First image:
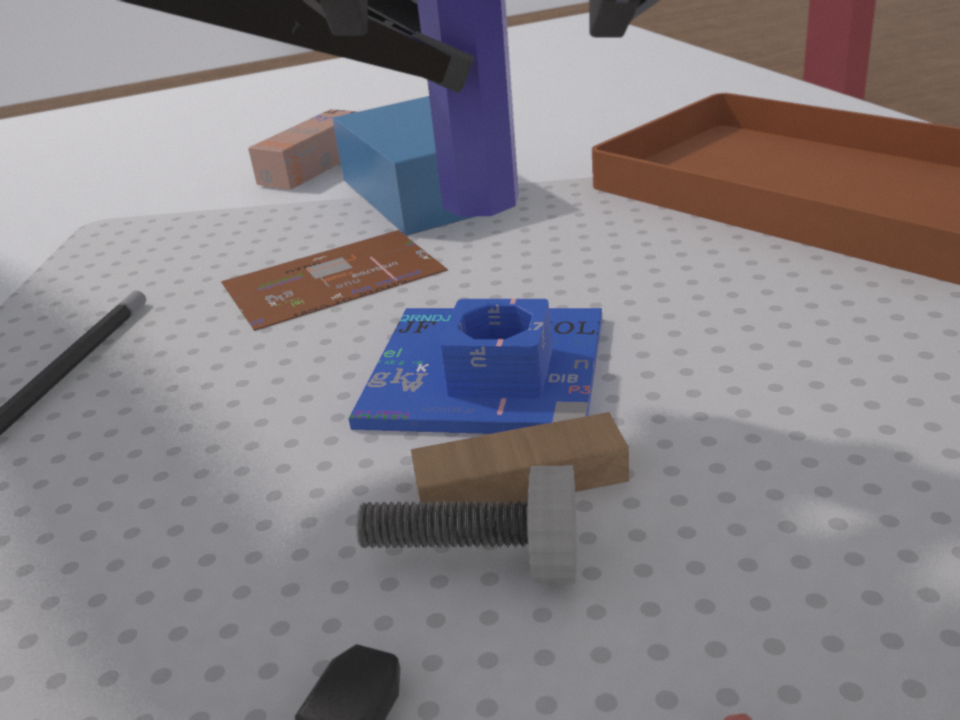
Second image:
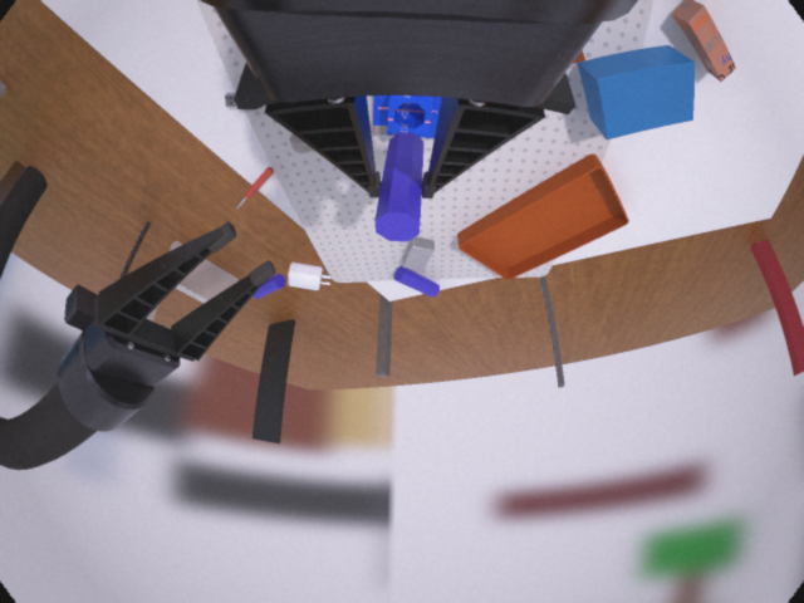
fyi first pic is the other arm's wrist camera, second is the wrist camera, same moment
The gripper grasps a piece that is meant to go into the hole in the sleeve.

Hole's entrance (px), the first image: [495, 321]
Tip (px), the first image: [480, 200]
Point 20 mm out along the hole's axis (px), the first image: [489, 265]
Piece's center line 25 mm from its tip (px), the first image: [473, 119]
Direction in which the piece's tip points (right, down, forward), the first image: [0.09, 0.82, 0.56]
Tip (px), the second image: [406, 146]
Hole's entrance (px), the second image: [409, 116]
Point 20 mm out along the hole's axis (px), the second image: [409, 129]
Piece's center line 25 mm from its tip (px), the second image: [403, 169]
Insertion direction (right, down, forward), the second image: [0.02, -0.89, 0.45]
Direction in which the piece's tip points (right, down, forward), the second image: [0.07, -0.90, 0.44]
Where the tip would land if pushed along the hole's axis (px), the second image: [407, 116]
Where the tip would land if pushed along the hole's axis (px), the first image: [493, 323]
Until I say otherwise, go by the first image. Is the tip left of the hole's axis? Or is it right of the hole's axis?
Left
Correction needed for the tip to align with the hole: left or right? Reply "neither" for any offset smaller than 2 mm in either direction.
neither
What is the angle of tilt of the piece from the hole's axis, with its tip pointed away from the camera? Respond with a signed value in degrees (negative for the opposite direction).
3
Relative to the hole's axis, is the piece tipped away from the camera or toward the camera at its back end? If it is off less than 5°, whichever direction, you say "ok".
ok
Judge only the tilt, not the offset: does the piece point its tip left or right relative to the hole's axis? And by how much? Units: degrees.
0°
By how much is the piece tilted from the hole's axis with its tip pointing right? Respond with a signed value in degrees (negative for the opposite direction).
0
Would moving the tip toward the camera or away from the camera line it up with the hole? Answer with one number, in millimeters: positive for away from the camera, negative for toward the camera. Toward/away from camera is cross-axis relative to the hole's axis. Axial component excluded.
1.8
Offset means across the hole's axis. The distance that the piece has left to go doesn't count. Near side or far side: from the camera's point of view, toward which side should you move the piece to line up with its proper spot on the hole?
Far side
